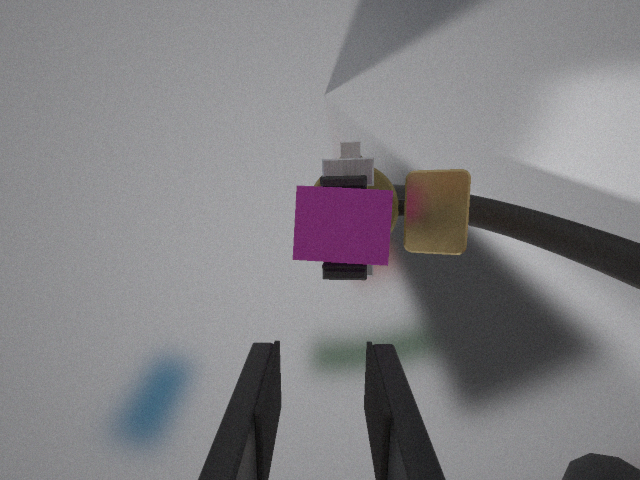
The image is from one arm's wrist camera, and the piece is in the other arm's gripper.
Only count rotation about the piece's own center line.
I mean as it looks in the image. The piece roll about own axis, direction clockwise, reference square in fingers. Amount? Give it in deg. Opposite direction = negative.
4
